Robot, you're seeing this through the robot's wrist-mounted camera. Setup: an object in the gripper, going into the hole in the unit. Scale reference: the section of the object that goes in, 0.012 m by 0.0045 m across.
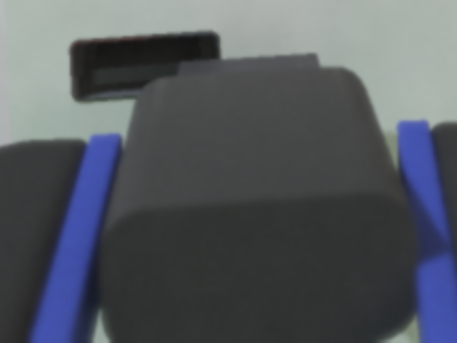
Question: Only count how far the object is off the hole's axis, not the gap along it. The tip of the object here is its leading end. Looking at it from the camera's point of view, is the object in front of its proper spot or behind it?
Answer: behind
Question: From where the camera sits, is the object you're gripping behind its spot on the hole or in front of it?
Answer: Behind
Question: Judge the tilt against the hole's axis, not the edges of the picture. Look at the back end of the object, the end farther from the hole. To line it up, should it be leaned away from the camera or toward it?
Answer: Away
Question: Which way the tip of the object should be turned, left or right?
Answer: It should be turned to the left.
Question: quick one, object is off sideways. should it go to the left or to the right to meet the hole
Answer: to the left
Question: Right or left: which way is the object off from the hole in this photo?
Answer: It's off to the right.
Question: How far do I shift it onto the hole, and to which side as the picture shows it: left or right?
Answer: 8.9 mm to the left
